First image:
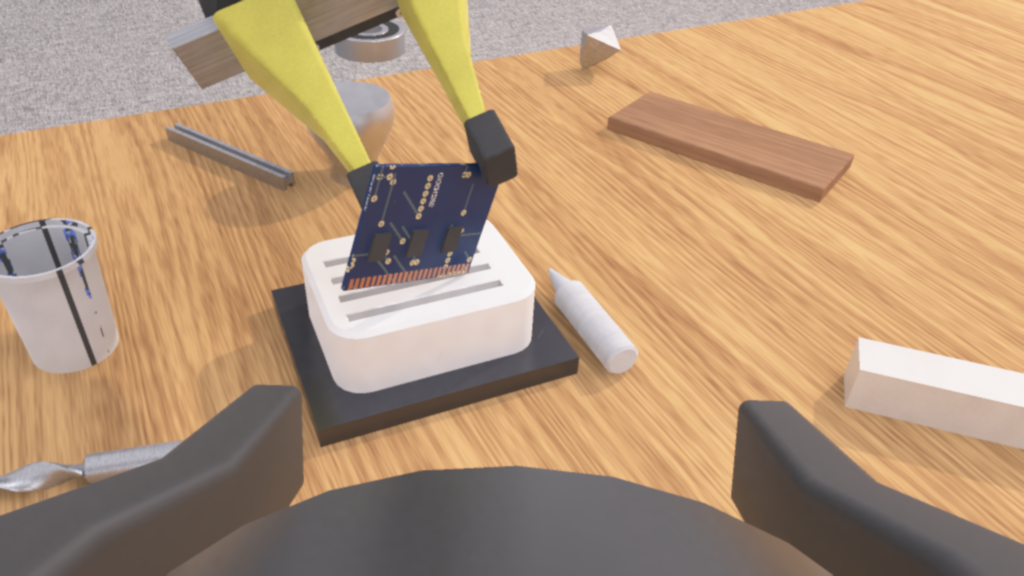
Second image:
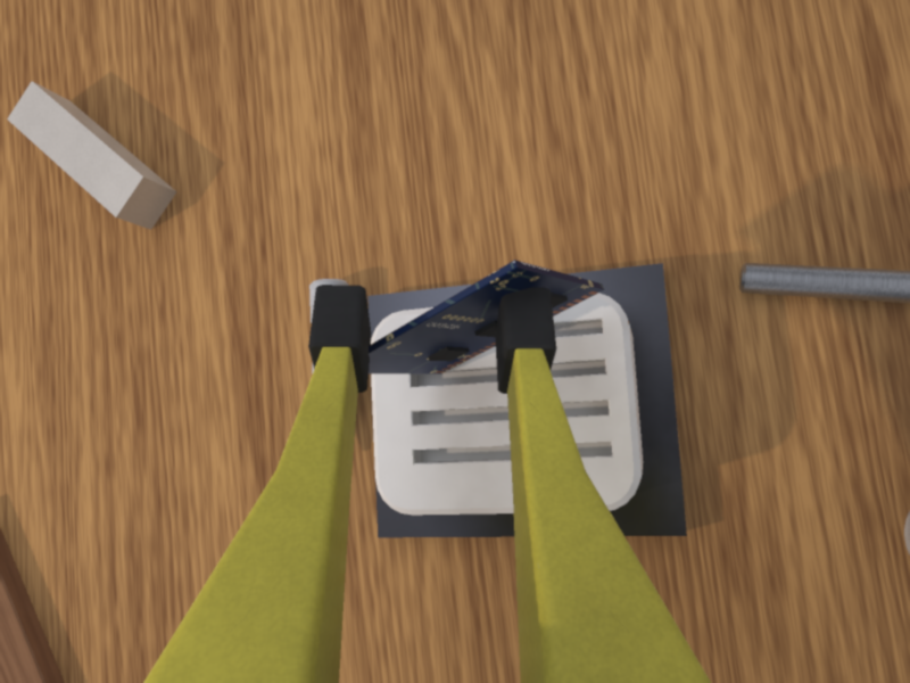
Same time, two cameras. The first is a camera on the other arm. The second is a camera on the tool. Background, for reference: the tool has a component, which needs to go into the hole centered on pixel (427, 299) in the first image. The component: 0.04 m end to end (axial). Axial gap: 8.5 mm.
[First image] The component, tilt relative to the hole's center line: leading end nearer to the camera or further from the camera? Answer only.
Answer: nearer

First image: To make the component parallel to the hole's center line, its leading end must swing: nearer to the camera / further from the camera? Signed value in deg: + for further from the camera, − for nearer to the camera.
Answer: 7.0

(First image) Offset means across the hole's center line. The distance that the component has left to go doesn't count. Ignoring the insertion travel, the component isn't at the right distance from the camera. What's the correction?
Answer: Move it farther from the camera.

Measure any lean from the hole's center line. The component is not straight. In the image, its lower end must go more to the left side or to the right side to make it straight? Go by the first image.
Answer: right

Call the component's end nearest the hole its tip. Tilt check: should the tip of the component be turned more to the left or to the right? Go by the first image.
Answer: right

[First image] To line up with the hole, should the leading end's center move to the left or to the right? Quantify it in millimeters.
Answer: right, 5.5 mm

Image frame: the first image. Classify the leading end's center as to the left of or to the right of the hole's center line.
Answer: left

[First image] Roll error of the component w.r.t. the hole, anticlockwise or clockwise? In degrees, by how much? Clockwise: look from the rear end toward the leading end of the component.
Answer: anticlockwise, 18.1°

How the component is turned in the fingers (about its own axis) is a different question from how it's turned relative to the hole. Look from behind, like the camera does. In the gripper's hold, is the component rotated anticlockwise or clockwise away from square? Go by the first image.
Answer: It's rotated anticlockwise by 23.2 degrees.

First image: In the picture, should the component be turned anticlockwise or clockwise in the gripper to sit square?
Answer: clockwise
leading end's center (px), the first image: (408, 280)
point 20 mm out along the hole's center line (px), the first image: (425, 247)
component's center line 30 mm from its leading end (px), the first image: (435, 194)
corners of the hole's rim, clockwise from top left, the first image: (346, 314), (498, 279), (503, 285), (349, 321)
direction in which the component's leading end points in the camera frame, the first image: [-0.32, 0.84, 0.45]
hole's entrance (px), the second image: (501, 334)
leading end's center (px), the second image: (516, 332)
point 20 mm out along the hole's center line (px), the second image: (482, 325)
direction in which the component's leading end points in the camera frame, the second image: [0.57, 0.03, 0.82]
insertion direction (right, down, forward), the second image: [0.28, 0.09, 0.96]
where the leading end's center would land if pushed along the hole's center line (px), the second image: (522, 335)
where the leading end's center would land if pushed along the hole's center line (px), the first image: (409, 301)

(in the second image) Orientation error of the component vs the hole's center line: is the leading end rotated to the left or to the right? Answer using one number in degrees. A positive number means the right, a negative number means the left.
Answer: 18.4

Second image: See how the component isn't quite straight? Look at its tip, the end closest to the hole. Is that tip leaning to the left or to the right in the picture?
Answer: Right
